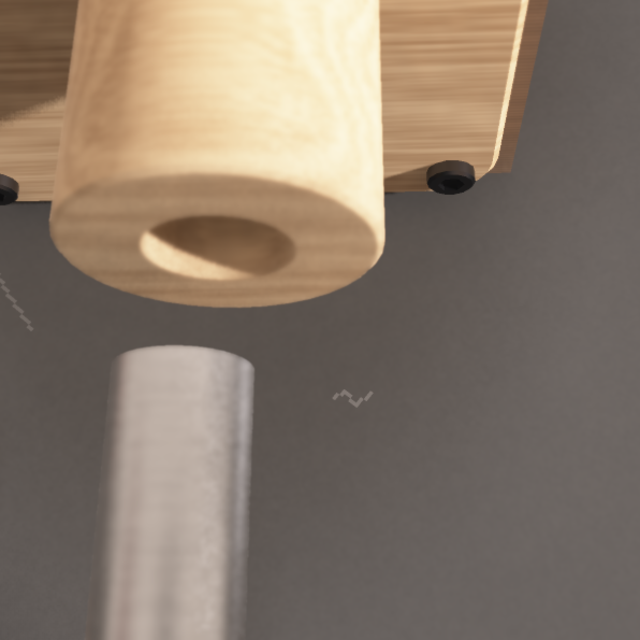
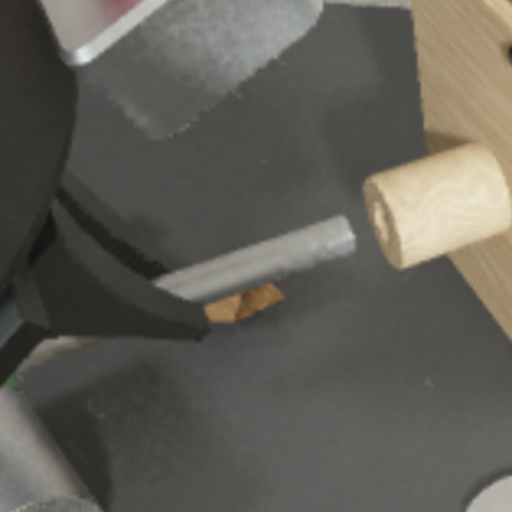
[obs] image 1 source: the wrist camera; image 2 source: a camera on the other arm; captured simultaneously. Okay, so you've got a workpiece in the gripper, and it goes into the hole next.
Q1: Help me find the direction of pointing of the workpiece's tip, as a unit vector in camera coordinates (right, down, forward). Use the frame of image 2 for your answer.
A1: [0.88, -0.34, 0.32]
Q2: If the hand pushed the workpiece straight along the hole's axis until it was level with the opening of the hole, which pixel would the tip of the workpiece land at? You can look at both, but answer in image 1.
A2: [190, 258]
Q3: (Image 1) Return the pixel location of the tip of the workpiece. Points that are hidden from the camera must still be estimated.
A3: [183, 369]
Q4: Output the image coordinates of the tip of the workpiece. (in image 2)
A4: [348, 234]
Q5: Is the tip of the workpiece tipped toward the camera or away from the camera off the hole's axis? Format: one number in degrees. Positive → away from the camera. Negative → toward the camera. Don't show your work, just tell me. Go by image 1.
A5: 0
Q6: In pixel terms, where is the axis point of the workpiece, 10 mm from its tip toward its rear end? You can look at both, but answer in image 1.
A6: [173, 520]
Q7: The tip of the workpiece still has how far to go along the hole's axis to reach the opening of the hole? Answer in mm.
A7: 8.2 mm
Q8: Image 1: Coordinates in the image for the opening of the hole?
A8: [219, 249]
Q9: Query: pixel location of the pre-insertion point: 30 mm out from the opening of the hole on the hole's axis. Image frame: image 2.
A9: [262, 265]
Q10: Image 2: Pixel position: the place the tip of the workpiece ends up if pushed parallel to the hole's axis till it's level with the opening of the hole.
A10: [379, 223]
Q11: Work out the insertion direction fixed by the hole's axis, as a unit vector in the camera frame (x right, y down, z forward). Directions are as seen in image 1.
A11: [0.00, -0.90, 0.43]
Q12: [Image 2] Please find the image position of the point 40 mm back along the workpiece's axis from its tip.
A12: [183, 291]
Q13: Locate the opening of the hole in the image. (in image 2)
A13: [382, 223]
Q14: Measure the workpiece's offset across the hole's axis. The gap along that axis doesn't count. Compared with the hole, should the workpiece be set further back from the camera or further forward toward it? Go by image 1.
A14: Further forward
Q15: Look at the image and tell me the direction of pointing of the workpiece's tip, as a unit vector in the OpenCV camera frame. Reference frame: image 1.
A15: [0.00, -0.90, 0.43]
